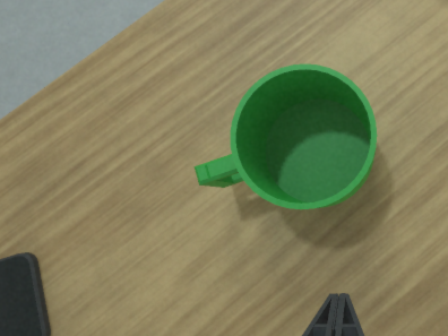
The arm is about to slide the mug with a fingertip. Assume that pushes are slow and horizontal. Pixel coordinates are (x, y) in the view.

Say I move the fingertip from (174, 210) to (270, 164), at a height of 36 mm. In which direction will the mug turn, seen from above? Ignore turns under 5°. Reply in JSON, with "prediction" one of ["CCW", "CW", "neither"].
{"prediction": "neither"}

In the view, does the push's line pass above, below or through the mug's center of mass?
Through it

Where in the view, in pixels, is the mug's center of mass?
(305, 147)

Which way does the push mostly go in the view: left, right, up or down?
right
